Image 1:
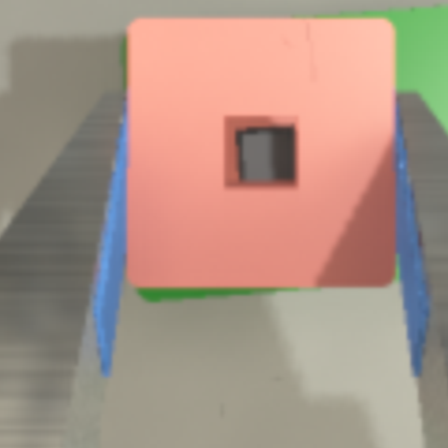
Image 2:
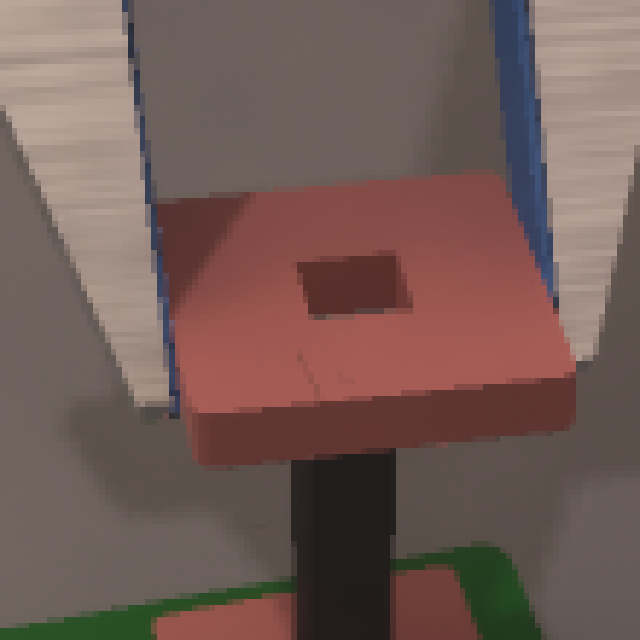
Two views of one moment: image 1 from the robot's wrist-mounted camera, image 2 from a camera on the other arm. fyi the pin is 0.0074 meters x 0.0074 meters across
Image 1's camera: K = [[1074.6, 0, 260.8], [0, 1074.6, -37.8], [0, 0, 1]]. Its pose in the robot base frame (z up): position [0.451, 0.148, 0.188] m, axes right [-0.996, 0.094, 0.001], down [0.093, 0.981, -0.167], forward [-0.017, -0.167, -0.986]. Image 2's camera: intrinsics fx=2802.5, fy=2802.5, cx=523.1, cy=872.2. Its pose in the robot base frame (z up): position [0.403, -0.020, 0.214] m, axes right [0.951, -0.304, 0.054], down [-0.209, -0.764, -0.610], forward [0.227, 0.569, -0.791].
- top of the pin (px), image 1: (267, 157)
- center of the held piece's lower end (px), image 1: (261, 146)
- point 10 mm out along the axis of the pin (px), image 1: (268, 158)
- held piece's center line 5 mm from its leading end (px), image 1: (261, 151)
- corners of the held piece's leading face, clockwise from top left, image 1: (134, 18), (388, 18), (389, 275), (133, 275)
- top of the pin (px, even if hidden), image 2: (343, 351)
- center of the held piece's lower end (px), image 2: (355, 342)
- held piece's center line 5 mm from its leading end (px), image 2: (354, 289)
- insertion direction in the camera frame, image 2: [-0.05, 0.61, 0.79]
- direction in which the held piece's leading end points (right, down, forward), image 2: [-0.03, 0.70, 0.71]
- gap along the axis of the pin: 2.0 mm
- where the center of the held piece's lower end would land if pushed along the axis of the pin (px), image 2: (355, 360)
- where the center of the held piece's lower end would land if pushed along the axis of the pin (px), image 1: (261, 146)

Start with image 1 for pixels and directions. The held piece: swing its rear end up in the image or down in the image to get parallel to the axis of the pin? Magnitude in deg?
up, 7 deg

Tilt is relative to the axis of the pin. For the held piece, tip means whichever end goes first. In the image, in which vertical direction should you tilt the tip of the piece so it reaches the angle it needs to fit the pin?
Down

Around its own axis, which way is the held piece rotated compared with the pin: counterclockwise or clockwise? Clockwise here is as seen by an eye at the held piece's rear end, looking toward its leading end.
clockwise

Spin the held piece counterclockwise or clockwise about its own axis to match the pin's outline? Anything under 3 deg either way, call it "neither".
counterclockwise

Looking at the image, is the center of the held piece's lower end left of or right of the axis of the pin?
left

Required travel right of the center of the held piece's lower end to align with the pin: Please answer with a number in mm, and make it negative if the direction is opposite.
0.7

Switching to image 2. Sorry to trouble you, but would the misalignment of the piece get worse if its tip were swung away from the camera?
No

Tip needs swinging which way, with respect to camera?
Away from the camera.
